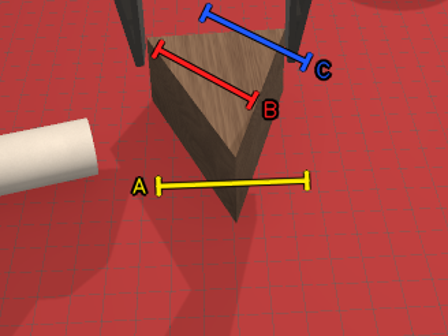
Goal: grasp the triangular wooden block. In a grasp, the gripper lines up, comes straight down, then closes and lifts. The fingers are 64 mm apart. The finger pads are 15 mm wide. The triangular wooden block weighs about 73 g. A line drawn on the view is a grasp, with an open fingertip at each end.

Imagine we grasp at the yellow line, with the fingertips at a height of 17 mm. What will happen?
It's held firmly, and lifts cleanly.
